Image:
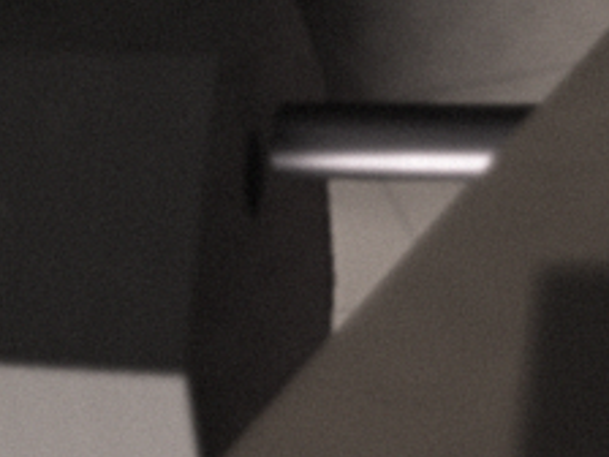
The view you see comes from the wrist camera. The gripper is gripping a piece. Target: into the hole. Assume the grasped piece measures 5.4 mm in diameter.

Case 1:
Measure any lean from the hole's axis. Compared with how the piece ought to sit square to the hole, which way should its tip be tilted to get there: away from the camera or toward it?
Toward it
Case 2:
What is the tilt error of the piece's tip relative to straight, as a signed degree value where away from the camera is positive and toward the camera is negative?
+6.4°
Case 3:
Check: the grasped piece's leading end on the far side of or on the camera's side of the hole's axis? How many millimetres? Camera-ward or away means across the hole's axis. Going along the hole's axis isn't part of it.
camera's side, 0.8 mm
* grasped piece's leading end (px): (283,140)
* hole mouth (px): (254,172)
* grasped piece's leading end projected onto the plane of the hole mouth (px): (253,139)
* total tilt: 6.4°
